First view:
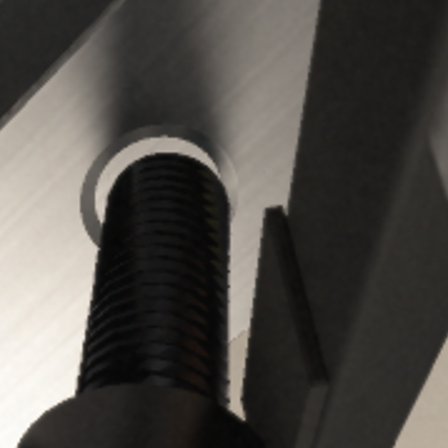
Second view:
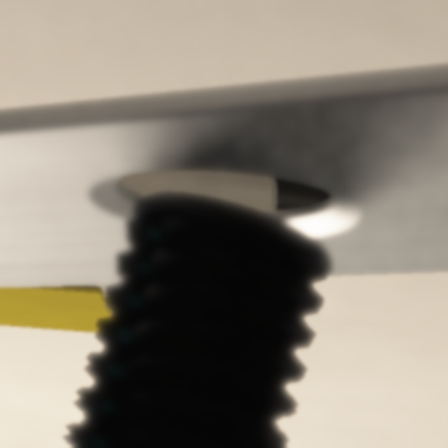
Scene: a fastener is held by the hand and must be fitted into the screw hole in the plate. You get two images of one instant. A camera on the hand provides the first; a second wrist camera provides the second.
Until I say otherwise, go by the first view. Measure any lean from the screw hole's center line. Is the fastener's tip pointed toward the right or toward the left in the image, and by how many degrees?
Toward the right, 12°
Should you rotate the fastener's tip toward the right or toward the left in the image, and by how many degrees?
Toward the left, 12°
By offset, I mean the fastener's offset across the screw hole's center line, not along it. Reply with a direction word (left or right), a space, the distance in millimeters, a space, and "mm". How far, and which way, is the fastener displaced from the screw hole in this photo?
right 1 mm
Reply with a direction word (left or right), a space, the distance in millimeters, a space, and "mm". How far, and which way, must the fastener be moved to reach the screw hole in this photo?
left 1 mm
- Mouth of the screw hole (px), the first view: (160, 200)
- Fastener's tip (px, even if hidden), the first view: (168, 206)
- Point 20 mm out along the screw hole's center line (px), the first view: (187, 283)
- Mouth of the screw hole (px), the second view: (223, 206)
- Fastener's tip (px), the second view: (232, 229)
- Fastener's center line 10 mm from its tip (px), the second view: (197, 359)
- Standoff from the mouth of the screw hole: 2 mm
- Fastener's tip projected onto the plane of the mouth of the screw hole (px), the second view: (234, 208)
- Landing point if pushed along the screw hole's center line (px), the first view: (166, 200)
